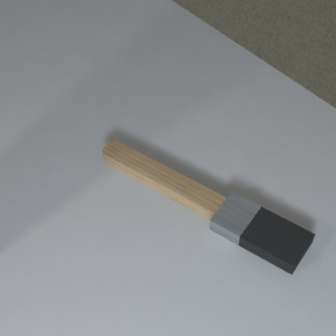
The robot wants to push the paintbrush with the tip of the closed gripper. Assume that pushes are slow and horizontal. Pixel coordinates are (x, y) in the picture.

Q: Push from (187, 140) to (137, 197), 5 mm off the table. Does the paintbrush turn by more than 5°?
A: Yes
